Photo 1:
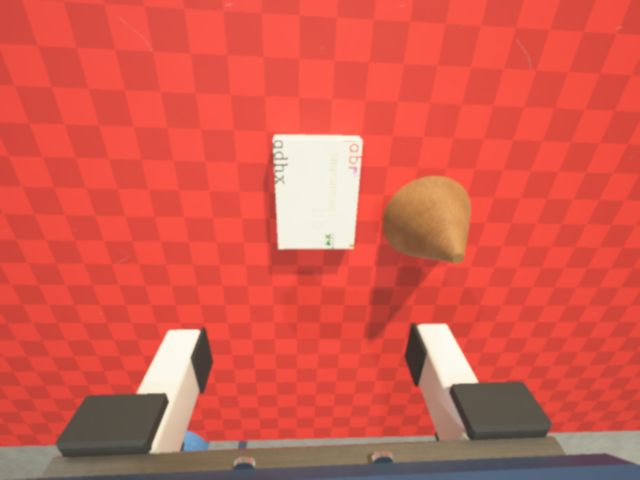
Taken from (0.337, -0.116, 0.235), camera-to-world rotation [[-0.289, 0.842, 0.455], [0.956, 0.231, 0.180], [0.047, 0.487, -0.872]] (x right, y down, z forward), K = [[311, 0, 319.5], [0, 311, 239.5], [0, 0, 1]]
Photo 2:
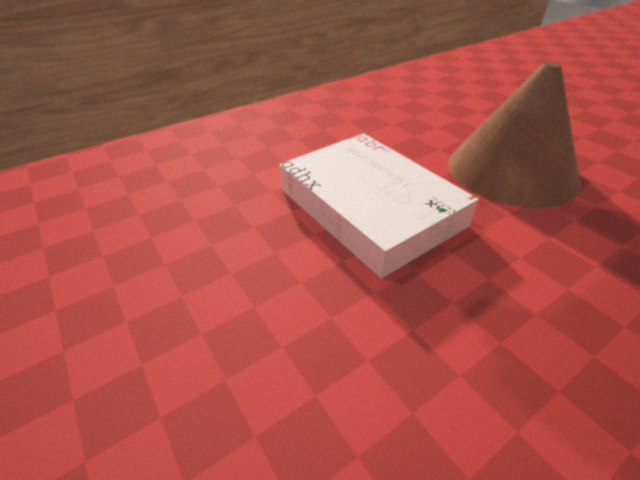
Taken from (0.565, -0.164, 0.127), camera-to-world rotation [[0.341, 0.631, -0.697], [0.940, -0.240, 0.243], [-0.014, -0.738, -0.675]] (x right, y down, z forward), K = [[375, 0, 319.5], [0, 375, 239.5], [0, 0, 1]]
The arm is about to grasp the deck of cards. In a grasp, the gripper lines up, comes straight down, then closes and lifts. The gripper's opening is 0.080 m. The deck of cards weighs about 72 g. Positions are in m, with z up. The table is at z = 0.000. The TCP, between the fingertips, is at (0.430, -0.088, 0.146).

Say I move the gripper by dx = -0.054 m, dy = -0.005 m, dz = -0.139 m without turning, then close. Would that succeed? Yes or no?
Yes

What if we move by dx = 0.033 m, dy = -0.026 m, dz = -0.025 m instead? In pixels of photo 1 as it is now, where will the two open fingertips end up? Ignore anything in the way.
(161, 342) and (321, 338)

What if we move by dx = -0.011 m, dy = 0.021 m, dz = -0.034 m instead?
(273, 281) and (433, 279)

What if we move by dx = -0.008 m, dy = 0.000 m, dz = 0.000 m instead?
(212, 330) and (415, 325)

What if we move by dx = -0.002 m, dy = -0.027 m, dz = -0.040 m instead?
(175, 269) and (337, 267)

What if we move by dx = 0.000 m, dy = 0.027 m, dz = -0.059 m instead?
(284, 273) and (419, 271)

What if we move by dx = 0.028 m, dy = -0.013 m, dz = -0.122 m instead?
(229, 243) and (331, 242)

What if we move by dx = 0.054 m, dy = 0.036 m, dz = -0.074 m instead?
(279, 324) and (391, 321)

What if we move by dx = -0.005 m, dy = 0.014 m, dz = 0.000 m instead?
(247, 341) and (443, 336)
